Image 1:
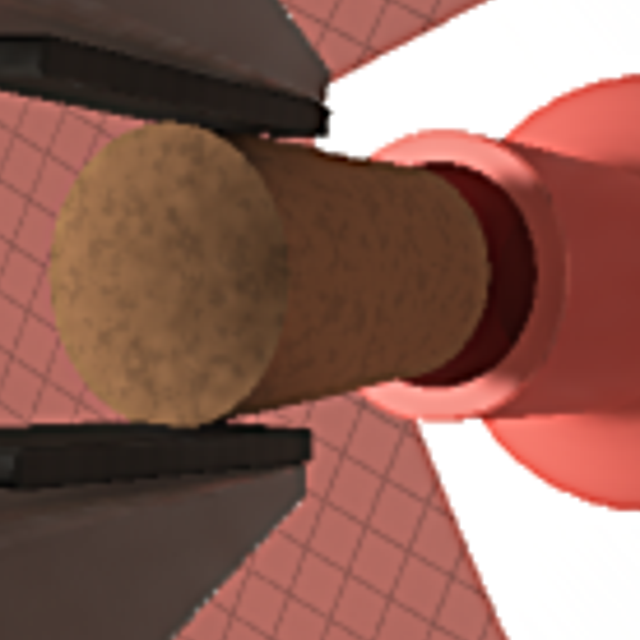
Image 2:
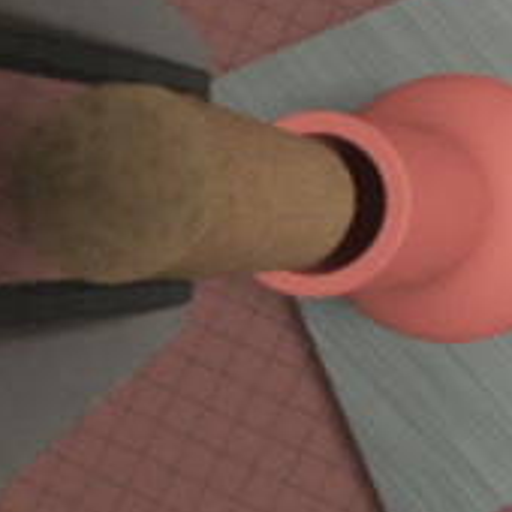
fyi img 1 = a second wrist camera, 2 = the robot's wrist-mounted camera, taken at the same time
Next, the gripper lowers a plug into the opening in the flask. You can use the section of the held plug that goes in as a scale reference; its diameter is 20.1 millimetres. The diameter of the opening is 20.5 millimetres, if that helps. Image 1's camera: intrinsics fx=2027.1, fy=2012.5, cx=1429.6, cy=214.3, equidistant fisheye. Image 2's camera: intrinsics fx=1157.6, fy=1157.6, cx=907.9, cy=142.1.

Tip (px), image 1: (395, 271)
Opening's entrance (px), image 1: (435, 274)
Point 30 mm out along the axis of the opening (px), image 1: (270, 259)
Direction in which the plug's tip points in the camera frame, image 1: [-0.03, 0.02, 1.00]
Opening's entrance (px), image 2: (314, 203)
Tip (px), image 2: (285, 202)
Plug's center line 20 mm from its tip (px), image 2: (203, 192)
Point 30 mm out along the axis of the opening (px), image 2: (192, 200)
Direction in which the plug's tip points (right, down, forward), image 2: [-0.05, 0.11, 0.99]
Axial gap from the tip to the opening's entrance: 8 mm
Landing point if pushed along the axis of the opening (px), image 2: (313, 203)
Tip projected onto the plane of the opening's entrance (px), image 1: (435, 274)
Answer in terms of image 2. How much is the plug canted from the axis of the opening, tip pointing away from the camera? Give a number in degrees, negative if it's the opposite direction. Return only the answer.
1
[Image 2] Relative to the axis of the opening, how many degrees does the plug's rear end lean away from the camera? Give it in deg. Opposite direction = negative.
-1
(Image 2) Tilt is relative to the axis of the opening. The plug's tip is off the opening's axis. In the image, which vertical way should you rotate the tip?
Up
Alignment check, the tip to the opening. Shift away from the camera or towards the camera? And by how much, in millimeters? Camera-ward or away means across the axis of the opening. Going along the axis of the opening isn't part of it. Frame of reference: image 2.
0 mm
